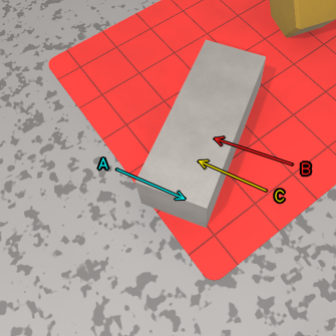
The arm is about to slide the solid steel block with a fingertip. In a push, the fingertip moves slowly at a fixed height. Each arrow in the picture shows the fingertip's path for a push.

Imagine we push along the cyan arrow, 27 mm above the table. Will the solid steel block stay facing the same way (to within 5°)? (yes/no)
no
